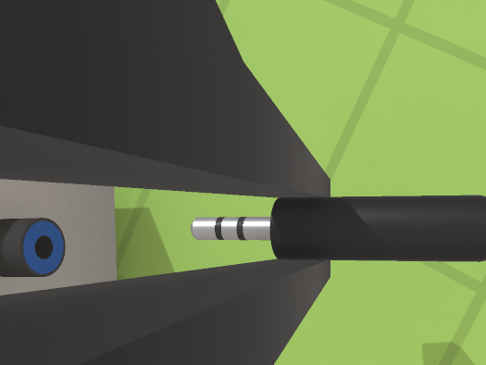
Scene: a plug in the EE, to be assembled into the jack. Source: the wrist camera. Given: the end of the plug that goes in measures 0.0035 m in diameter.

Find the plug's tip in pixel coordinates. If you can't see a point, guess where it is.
[194, 228]
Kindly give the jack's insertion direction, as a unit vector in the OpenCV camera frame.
[-0.94, 0.02, 0.33]
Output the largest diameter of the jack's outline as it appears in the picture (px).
24 px
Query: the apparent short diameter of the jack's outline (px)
18 px
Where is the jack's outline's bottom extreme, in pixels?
[43, 259]
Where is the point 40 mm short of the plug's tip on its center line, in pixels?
[456, 228]
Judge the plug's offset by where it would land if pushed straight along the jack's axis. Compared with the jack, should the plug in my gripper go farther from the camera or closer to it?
It should go closer to the camera.
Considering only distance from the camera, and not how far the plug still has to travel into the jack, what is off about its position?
It is too far from the camera
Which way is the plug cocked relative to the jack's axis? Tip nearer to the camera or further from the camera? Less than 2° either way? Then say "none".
nearer
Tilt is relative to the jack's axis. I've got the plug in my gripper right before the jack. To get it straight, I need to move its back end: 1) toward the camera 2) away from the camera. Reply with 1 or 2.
1
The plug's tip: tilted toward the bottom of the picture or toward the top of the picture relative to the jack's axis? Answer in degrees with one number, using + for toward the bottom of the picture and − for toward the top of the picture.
-1
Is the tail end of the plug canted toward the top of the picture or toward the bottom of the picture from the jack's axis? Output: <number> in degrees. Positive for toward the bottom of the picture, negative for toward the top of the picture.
1
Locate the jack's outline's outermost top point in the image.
[43, 235]
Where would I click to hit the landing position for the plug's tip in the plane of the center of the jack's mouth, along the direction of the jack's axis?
[55, 231]
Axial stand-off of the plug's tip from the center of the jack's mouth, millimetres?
27 mm
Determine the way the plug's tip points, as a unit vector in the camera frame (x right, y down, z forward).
[-0.97, 0.00, 0.23]
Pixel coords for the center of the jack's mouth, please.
[43, 247]
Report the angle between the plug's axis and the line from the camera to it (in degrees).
64°
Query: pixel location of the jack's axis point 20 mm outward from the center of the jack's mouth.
[146, 246]
